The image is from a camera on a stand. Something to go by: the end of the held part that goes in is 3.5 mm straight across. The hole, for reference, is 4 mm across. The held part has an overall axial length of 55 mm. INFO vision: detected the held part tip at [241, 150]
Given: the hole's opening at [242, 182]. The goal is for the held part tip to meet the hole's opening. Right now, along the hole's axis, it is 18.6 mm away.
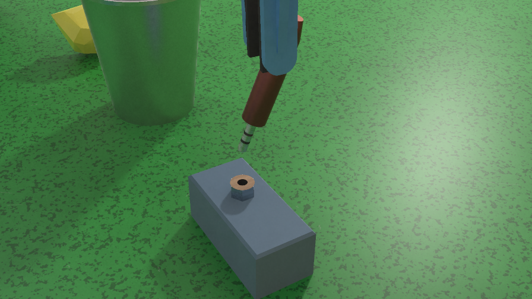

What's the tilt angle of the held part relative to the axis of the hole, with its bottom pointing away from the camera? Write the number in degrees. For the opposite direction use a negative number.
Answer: -1
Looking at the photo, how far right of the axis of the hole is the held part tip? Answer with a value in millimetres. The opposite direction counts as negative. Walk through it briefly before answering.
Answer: Bottom at [241, 150], hole at [242, 182]
Gap along the axis ≈ 18.6 mm
Pushed straight in, it lands at [242, 189]
Its miss has a component of 0.4 px left
Scale that way ≈ 2.59 px/mm
Offset = 0.4 / 2.59 = 0.2 mm
=> -0.2
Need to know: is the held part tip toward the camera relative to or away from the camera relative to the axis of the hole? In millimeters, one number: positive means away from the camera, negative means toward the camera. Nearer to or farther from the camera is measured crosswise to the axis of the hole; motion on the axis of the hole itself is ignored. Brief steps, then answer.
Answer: Bottom at [241, 150], hole at [242, 182]
Gap along the axis ≈ 18.6 mm
Pushed straight in, it lands at [242, 189]
Its miss has a component of 7.3 px toward the camera
Scale that way ≈ 1.63 px/mm
Offset = 7.3 / 1.63 = 4.5 mm
=> -4.5
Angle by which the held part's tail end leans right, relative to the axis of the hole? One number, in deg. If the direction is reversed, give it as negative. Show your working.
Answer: Bottom at [241, 150]
30 mm back along its center line: [269, 81]
If it were straight, that would be at [240, 78]
The difference has a component of 28.7 px right
At about 2.95 px/mm, that's 28.7 / 2.95 = 9.7 mm
Its tail end leans asin(9.7 / 30) = 19° that way, so its bottom points left
=> 19
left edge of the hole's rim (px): [237, 182]
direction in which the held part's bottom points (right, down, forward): [-0.33, 0.78, 0.52]
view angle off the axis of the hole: 51°
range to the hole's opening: 23.8 cm
